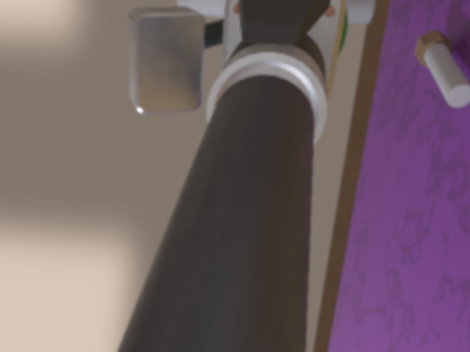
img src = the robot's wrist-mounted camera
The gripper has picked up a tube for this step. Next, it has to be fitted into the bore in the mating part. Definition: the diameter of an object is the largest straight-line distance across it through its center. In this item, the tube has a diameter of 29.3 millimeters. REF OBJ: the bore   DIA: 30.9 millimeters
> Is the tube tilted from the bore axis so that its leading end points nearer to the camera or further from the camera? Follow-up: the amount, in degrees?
nearer, 4.9°

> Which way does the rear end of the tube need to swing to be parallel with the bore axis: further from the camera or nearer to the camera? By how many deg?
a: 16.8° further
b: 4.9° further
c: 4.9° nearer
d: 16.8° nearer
c

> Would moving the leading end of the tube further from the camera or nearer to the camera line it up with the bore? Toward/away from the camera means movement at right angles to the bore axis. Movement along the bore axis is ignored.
further

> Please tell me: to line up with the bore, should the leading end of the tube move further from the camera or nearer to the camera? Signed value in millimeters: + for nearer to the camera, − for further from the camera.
-5.7

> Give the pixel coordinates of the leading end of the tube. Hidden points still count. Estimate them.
(262, 125)

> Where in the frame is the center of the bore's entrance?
(264, 114)

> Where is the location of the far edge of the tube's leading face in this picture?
(250, 168)

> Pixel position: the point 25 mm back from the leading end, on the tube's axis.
(253, 166)

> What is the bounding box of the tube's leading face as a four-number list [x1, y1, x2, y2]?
[212, 74, 314, 170]

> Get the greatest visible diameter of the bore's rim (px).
93 px

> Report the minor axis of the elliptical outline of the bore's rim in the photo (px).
90 px

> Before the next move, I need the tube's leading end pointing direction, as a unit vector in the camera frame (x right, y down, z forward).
[0.23, -0.62, 0.75]

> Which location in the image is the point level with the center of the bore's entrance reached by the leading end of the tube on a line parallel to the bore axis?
(269, 98)

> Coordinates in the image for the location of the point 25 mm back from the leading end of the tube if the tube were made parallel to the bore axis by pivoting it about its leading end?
(253, 158)

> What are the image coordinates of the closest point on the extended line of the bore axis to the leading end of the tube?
(257, 143)
